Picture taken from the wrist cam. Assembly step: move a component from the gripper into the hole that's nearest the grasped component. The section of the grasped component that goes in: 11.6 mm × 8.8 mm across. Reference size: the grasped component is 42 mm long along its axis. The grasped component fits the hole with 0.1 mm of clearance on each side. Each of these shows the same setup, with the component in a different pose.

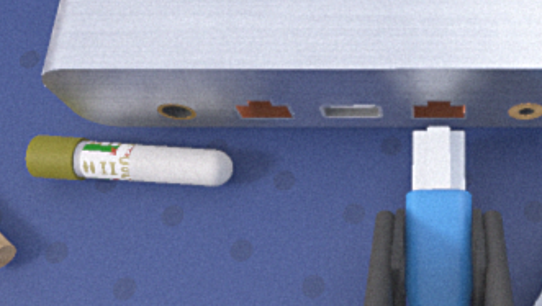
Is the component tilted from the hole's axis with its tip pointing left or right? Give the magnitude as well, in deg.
0°
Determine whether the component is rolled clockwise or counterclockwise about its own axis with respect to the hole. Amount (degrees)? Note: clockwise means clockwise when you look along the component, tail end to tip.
0°
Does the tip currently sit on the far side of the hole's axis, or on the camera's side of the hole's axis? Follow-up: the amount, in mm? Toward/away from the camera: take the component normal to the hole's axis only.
4 mm to the far side
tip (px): (438, 135)
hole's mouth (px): (439, 111)
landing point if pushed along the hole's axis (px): (438, 118)

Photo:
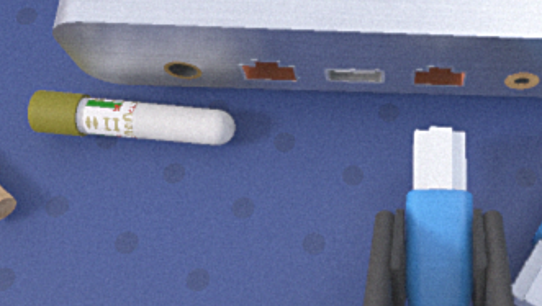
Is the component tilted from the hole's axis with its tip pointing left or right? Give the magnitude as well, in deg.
0°
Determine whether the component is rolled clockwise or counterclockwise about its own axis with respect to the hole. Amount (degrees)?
0°
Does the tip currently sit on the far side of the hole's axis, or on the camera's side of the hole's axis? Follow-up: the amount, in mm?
0 mm
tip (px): (439, 136)
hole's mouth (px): (439, 78)
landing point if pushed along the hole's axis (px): (439, 78)

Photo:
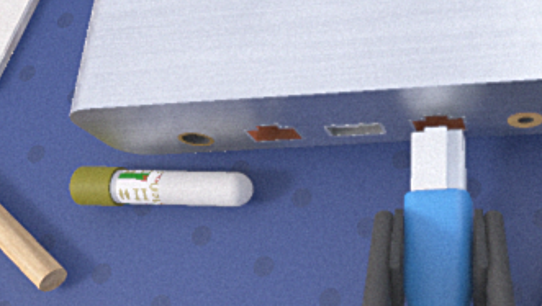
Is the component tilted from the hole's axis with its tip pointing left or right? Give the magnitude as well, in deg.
0°
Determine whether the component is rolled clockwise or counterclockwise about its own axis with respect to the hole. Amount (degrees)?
0°
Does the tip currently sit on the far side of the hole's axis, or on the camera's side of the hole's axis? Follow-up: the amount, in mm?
0 mm
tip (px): (438, 136)
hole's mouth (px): (439, 125)
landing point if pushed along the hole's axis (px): (438, 125)

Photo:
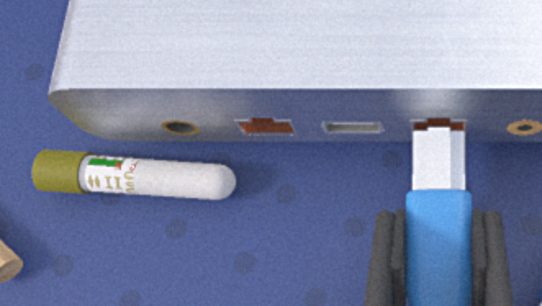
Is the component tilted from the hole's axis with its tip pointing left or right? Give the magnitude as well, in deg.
0°
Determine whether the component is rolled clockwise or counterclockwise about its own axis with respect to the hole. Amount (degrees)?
0°
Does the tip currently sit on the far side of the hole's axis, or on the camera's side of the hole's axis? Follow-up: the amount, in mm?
0 mm
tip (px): (438, 136)
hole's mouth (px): (438, 127)
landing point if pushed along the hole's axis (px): (438, 127)

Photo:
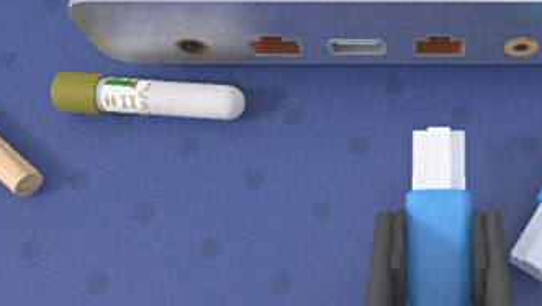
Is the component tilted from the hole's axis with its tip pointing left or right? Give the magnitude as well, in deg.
0°
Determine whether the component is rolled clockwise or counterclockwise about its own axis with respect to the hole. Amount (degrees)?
0°
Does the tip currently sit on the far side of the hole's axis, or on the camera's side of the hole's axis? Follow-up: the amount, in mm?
0 mm
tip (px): (438, 136)
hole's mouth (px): (439, 47)
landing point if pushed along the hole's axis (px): (438, 47)

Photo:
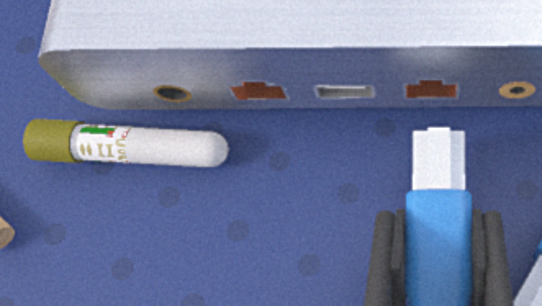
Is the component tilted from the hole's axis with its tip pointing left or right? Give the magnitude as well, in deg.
1° right
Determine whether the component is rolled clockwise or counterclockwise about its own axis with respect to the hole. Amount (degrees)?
0°
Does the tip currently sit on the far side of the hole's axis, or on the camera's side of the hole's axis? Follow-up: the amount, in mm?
3 mm to the far side
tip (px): (438, 136)
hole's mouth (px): (431, 91)
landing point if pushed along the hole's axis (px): (438, 97)

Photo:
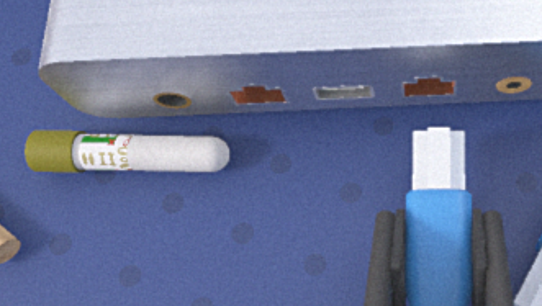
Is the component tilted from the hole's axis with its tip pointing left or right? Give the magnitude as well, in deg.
3° right
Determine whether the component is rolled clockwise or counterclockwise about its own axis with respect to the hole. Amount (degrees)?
0°
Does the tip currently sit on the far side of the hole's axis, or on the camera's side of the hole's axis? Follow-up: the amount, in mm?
2 mm to the far side
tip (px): (438, 136)
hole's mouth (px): (429, 88)
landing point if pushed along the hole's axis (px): (436, 91)

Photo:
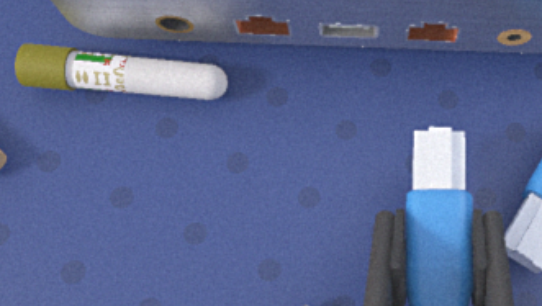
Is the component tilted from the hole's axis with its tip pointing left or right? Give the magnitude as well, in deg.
1° right
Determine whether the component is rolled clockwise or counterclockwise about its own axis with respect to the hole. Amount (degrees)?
4° counterclockwise
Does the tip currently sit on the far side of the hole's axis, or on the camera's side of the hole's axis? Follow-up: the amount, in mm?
1 mm to the far side
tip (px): (438, 136)
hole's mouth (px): (432, 34)
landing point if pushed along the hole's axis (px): (437, 35)
